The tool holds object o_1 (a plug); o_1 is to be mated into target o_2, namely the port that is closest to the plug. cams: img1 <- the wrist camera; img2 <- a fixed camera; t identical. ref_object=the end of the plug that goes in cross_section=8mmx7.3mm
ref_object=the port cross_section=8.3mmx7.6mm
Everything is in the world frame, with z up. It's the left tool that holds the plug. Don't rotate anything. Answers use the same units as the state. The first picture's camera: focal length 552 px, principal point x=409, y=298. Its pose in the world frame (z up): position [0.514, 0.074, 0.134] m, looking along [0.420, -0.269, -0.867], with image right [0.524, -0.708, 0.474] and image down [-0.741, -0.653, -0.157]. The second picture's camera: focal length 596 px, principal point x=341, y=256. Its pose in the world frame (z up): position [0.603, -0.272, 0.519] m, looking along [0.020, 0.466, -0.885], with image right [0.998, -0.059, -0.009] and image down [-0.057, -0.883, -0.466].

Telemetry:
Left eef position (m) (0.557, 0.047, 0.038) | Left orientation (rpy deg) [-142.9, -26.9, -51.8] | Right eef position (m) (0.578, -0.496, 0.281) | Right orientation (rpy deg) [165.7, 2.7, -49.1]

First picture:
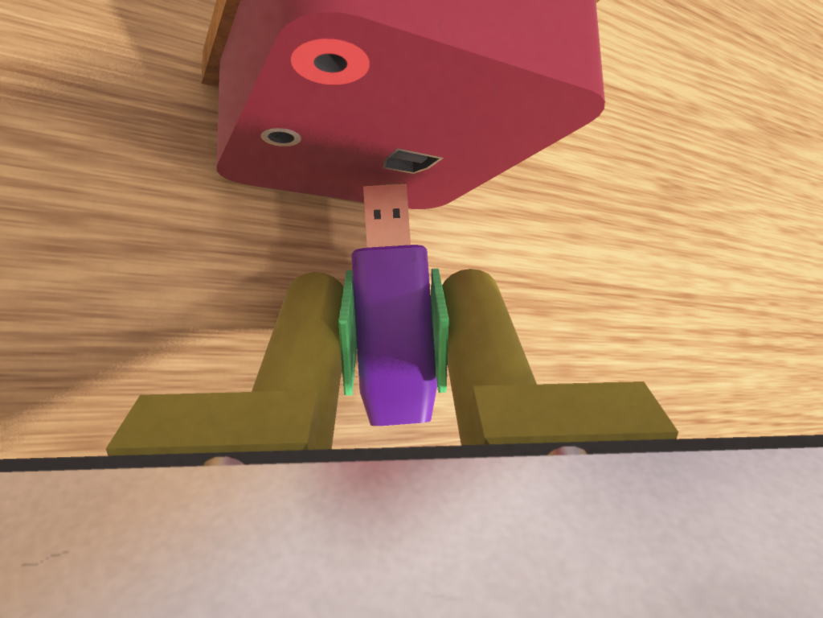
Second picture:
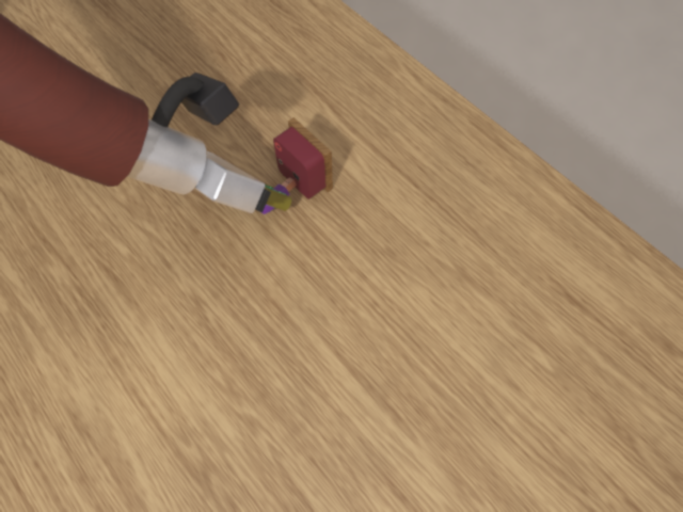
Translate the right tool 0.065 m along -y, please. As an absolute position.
(0.578, -0.561, 0.281)
